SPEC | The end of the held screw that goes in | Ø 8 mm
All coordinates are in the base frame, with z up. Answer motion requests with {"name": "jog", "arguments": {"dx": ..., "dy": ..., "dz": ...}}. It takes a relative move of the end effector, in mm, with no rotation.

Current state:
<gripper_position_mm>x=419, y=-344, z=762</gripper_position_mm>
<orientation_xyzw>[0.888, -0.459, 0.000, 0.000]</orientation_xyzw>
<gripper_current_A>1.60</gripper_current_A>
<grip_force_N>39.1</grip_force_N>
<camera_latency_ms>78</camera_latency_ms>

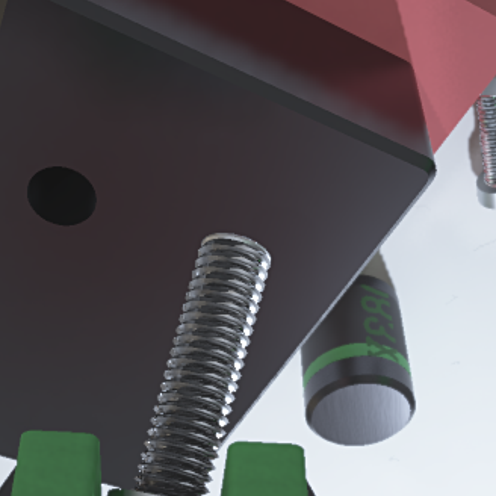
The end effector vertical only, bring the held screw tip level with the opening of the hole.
{"name": "jog", "arguments": {"dx": 0, "dy": 0, "dz": -18}}

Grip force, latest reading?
39.1 N
